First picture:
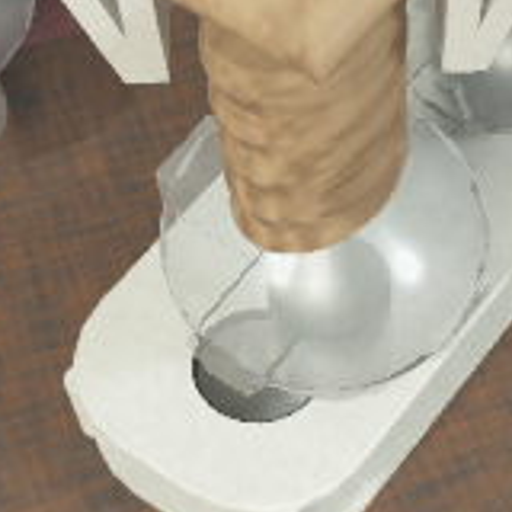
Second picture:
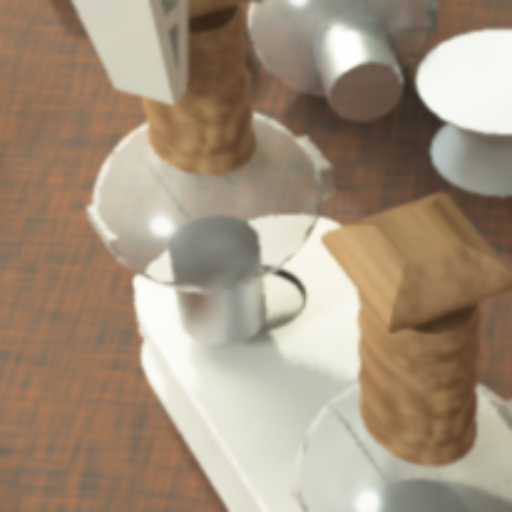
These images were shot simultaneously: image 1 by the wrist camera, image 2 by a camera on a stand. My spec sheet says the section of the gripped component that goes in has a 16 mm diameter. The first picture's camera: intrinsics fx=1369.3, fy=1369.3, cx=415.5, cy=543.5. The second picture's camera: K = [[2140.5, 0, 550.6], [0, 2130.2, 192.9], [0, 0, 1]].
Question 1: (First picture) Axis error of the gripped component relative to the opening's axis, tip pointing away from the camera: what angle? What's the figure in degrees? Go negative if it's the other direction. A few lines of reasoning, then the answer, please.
If it were straight, the gripped component would be seen about 32° from end-on
It's seen about 29° from end-on
Its top leans 32 - 29 = 3° towards the camera, so its tip points away from the camera
=> 3

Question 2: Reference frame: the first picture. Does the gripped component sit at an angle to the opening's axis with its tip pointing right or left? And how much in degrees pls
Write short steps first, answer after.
Tip at (335, 352)
50 mm back along its center line: (314, 118)
If it were straight, that would be at (323, 100)
The difference has a component of 10.5 px left
At about 9.57 px/mm, that's 10.5 / 9.57 = 1.1 mm
Its top leans asin(1.1 / 50) = 1° that way, so its tip points right
=> Right, 1°

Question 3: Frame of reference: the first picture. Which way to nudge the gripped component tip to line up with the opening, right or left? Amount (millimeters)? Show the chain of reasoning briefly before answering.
Tip at (335, 352), opening at (258, 364)
Gap along the axis ≈ 3.9 mm
Pushed straight in, it lands at (336, 367)
Its miss has a component of 77.2 px right
Scale that way ≈ 7.12 px/mm
Offset = 77.2 / 7.12 = 10.8 mm
=> Left, 10.8 mm
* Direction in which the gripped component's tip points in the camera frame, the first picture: [-0.01, 0.36, 0.93]
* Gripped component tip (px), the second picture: (223, 318)
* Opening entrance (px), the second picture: (256, 298)
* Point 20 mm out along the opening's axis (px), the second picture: (251, 216)
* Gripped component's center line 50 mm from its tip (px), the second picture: (196, 93)
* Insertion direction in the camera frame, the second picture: [-0.04, 0.77, 0.64]
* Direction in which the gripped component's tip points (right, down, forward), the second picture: [-0.01, 0.79, 0.62]
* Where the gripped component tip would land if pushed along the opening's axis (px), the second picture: (224, 333)
